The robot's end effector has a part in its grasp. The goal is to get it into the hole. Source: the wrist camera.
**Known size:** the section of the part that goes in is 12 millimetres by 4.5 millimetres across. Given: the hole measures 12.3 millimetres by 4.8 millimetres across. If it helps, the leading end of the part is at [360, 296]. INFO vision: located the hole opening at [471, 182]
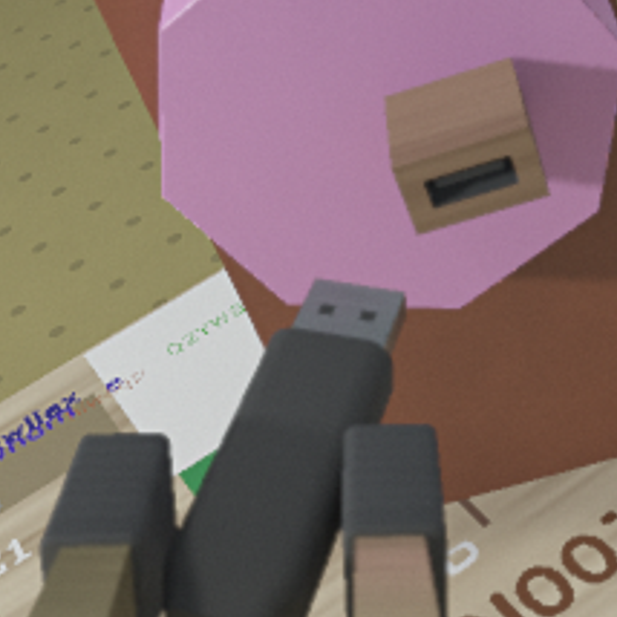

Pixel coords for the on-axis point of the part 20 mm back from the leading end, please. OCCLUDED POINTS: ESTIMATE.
[313, 407]
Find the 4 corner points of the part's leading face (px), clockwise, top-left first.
[314, 276], [406, 290], [407, 317], [316, 302]
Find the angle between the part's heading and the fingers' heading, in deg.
26 degrees
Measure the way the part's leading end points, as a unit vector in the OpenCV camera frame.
[0.27, -0.61, 0.74]
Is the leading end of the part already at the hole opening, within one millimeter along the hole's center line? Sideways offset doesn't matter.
no
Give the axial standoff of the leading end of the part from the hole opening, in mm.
17.3 mm
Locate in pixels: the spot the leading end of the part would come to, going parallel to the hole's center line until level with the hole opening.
[356, 221]
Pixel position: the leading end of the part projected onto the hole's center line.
[484, 256]
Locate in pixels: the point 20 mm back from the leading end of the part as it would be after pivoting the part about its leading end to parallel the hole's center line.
[366, 399]
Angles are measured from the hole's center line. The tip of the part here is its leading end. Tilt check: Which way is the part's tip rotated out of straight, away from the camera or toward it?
The tip is rotated 3° toward the camera.
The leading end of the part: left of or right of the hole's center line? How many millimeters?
left, 16.1 mm
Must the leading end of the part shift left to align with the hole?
no
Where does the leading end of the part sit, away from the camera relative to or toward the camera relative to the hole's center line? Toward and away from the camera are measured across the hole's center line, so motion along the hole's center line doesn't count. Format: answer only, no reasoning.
away
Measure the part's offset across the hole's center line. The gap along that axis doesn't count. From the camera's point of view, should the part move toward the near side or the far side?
Toward the near side.
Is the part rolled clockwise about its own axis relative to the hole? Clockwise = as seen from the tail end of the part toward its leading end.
yes
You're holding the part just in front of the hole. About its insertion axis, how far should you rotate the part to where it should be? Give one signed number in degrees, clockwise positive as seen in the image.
-17°
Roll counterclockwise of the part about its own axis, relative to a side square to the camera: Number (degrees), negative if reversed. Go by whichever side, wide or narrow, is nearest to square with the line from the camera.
20
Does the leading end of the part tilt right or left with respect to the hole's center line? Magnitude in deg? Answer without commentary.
right, 19 degrees
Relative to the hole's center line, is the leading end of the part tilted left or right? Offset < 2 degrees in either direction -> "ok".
right
